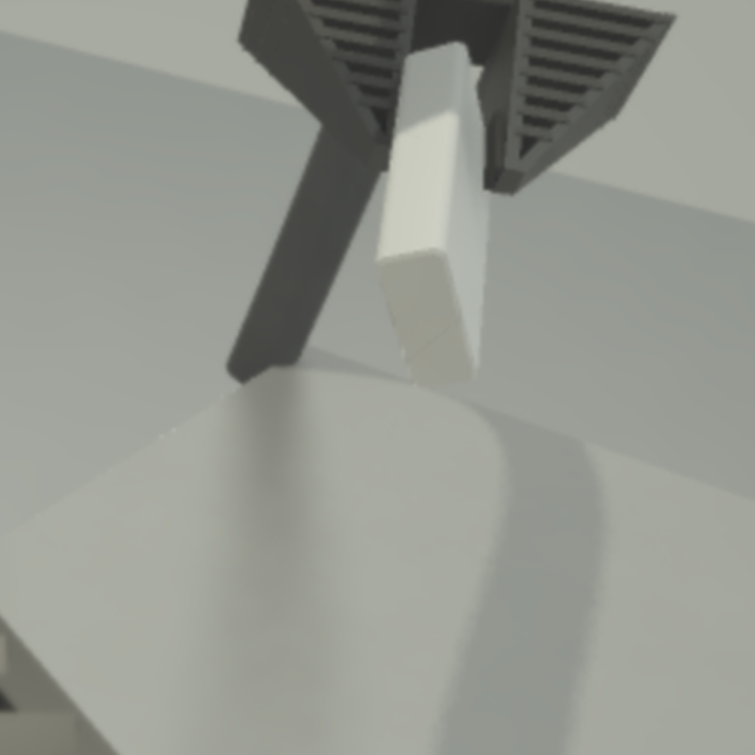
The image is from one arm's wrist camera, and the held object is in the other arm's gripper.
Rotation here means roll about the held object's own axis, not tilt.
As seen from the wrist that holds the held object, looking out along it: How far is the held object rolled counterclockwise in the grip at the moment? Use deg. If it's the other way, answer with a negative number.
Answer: -31

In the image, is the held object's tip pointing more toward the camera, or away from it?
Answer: toward

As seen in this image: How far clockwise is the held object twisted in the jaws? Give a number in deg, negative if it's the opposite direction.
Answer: -31
